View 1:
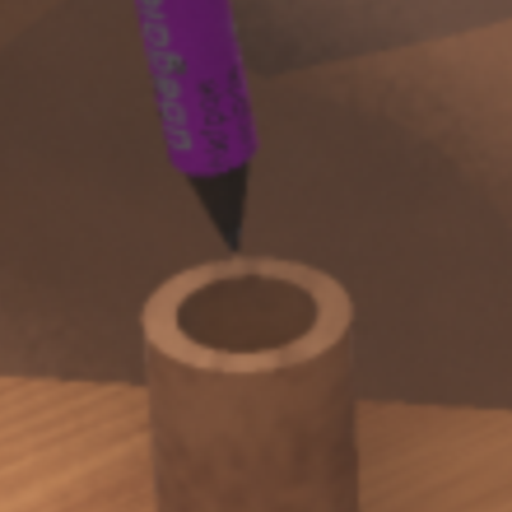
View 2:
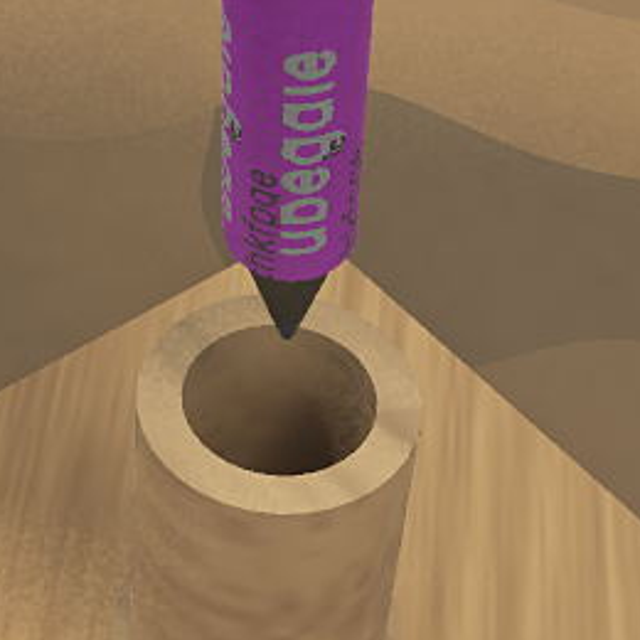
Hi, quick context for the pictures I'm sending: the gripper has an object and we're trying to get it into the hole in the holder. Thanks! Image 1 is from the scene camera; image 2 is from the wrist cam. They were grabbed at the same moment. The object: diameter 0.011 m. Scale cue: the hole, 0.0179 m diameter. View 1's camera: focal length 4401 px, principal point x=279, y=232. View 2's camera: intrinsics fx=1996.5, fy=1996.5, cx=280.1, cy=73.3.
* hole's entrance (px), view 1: x=247, y=314
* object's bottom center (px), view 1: x=234, y=249
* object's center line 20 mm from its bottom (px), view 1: x=206, y=115
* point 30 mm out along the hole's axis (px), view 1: x=235, y=105
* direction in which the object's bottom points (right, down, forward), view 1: [0.16, 0.81, 0.56]
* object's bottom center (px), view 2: x=287, y=334
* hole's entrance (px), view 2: x=279, y=397
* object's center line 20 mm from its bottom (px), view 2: x=291, y=188
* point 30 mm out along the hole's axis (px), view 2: x=302, y=155
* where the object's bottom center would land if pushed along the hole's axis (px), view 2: x=279, y=409
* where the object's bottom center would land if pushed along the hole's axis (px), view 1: x=238, y=318
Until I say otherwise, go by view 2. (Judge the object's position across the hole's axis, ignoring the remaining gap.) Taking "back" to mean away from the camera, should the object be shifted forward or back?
back
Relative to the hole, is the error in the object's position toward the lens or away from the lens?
Toward the lens
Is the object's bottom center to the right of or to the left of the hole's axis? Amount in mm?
0.1 mm right
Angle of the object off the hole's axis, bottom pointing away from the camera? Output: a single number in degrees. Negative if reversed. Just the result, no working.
+7
